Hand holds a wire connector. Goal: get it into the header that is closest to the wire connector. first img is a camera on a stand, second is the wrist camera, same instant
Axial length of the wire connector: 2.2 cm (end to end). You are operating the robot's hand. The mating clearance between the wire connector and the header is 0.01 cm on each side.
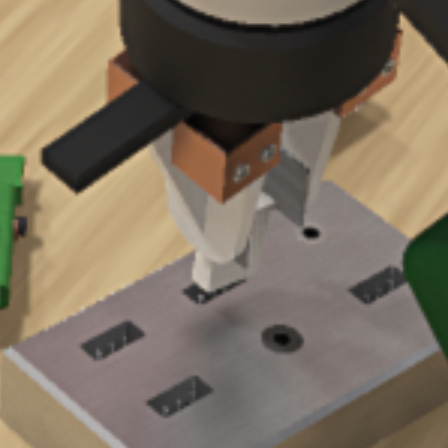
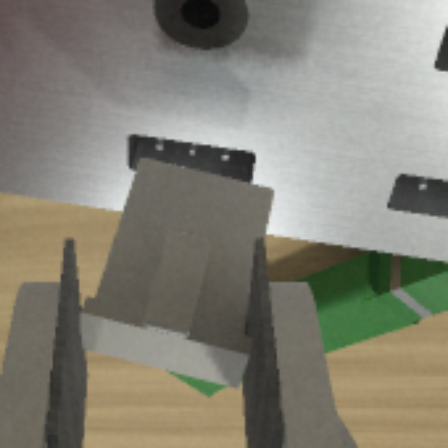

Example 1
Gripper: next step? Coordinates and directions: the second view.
Swing the wire connector's back end 2.8° right, pivoting on its leading end. Turn it 4.5° counterclockwise, as seen from its back end. Shift the wire connector 2.2 mm left and 5.5 mm farther from the camera. Then guide it straight in.
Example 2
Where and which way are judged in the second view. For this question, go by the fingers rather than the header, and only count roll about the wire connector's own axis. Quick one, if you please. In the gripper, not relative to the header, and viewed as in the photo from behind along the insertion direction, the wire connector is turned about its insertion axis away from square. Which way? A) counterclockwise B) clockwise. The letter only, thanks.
B
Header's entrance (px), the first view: (214, 285)
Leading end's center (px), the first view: (224, 275)
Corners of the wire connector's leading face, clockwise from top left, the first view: (190, 278), (241, 257), (258, 273), (207, 294)
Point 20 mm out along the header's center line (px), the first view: (222, 223)
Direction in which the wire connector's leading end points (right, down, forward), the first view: [-0.05, 0.74, 0.67]
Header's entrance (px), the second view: (190, 161)
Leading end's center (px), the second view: (203, 189)
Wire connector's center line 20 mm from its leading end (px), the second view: (165, 336)
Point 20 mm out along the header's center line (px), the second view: (162, 294)
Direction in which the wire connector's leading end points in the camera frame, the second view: [0.23, -0.76, 0.60]
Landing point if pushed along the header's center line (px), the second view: (214, 135)
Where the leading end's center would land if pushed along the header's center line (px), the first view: (220, 301)
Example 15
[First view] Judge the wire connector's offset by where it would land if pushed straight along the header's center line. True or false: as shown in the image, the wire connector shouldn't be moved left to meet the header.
False
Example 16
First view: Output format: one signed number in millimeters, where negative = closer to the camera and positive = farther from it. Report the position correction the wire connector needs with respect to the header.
5.6
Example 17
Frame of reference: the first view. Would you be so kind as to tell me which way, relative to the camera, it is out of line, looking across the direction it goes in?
Toward the camera
